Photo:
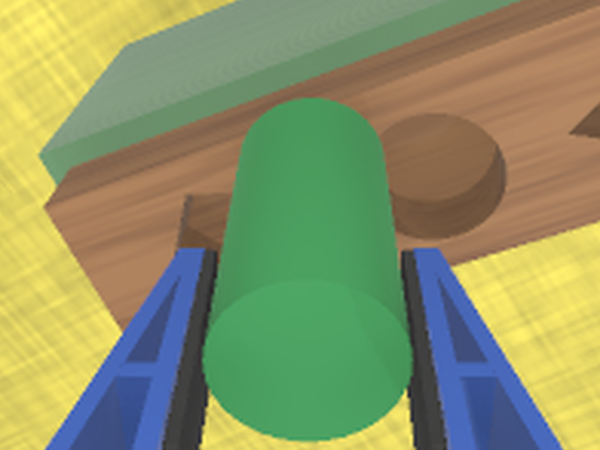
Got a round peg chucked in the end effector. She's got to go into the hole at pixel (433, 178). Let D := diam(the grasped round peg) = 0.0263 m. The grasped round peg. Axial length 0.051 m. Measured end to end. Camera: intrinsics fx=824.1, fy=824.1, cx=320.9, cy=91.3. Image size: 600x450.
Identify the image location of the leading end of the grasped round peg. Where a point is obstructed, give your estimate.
[311, 163]

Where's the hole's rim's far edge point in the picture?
[431, 240]

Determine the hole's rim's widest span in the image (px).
146 px

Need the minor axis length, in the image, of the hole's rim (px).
126 px

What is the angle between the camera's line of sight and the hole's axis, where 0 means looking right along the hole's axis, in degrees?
30°

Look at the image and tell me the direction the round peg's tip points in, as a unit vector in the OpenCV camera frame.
[0.00, -0.42, 0.91]

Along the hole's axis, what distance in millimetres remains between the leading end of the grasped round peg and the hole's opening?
4.6 mm

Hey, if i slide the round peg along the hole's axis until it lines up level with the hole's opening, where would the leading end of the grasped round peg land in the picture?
[313, 151]

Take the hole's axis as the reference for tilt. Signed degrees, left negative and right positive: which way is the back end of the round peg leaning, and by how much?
+3°

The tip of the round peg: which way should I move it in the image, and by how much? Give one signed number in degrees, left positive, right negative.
-3°

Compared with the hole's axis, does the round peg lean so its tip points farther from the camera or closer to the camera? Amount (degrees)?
closer, 1°

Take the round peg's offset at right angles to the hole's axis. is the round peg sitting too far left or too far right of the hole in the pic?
too far left

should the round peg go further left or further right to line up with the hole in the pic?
further right

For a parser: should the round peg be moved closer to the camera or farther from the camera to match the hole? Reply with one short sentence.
It should be moved farther from the camera.

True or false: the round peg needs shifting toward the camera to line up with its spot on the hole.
False
